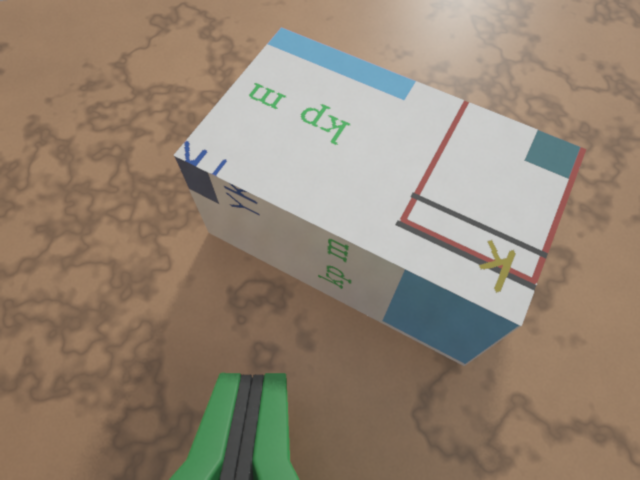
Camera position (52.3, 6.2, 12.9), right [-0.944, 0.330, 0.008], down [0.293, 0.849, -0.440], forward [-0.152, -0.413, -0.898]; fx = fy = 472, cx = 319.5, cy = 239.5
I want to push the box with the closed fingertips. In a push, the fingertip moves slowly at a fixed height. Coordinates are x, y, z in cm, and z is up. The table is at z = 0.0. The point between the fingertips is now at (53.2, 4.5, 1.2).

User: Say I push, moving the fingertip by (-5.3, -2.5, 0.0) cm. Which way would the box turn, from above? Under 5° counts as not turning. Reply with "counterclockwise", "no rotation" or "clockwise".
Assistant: counterclockwise
